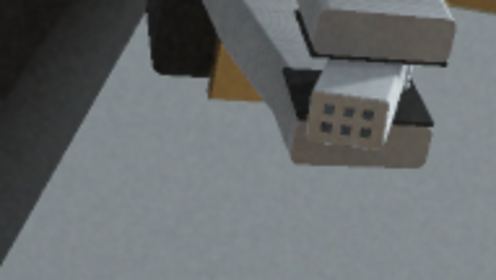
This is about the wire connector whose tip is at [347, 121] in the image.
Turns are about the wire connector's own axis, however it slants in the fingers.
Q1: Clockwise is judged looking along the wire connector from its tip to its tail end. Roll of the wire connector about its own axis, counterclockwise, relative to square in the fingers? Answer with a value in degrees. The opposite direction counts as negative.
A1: 3

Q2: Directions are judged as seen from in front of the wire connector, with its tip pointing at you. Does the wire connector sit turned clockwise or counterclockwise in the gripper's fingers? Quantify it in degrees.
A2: 3° counterclockwise
